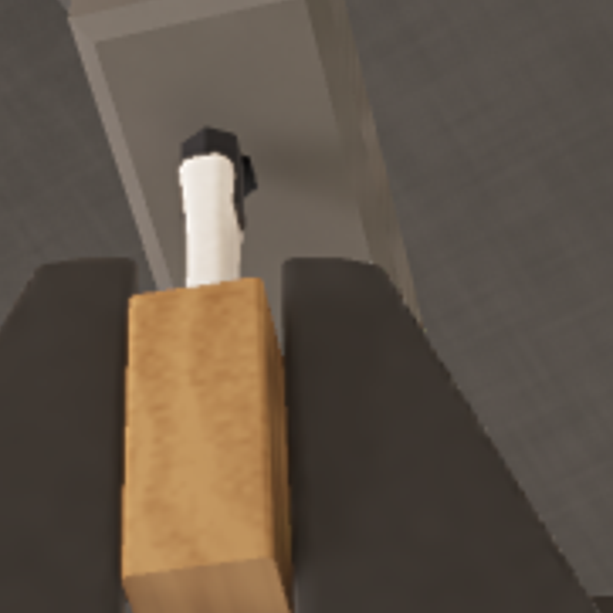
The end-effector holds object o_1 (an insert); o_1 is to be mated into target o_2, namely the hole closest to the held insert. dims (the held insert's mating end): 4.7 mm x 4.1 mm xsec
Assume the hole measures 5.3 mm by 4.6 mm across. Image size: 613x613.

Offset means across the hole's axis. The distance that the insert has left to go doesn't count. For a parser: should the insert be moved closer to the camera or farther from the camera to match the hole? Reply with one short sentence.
It should be moved farther from the camera.

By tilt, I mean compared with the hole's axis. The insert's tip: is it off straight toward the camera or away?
Toward, by 8.5°.

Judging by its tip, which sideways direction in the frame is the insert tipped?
Left

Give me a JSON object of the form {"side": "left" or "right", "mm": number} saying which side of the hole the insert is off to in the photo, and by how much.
{"side": "left", "mm": 1}

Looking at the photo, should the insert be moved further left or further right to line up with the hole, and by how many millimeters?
Further right, 1 mm

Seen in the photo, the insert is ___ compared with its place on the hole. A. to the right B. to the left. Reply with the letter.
B
